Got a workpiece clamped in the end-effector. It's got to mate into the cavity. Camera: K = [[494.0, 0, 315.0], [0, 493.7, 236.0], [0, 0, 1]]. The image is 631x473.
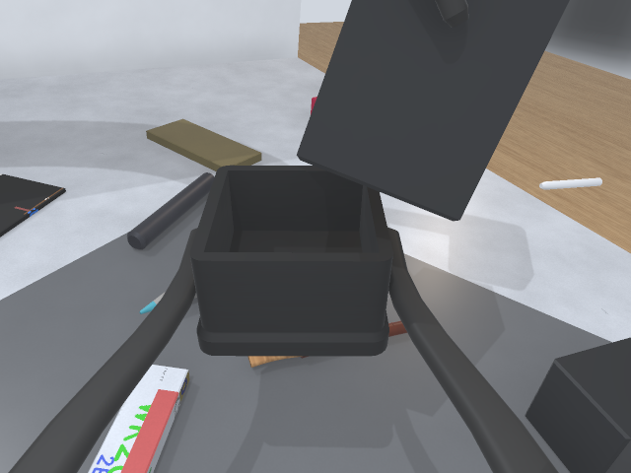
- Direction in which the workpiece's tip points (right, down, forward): [-0.35, 0.88, 0.33]
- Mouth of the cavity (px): (294, 206)
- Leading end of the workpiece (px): (377, 175)
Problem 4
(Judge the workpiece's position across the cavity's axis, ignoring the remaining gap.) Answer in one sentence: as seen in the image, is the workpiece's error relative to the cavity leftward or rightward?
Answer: Its error is rightward.
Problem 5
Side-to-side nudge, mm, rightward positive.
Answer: -21 mm
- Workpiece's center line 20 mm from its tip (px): (411, 96)
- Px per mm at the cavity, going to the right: 3.8
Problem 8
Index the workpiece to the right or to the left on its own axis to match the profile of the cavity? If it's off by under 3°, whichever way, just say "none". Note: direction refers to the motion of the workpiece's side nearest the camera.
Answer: Right
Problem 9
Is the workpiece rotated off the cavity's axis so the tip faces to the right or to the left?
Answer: Left
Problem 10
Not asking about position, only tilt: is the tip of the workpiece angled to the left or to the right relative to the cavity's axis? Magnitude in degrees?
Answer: 19° left
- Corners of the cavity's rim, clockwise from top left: (227, 170), (363, 171), (379, 252), (203, 252)
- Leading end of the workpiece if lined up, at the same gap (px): (293, 169)
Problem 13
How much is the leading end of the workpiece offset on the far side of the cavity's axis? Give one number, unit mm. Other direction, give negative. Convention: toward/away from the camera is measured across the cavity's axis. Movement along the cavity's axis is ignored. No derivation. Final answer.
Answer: -2
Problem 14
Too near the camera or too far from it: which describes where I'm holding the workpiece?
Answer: Too near the camera.
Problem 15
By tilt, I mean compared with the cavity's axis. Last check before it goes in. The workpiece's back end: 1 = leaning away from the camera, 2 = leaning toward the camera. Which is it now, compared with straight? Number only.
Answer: 1
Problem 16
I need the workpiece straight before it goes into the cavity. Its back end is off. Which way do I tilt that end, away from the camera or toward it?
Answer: Toward the camera.
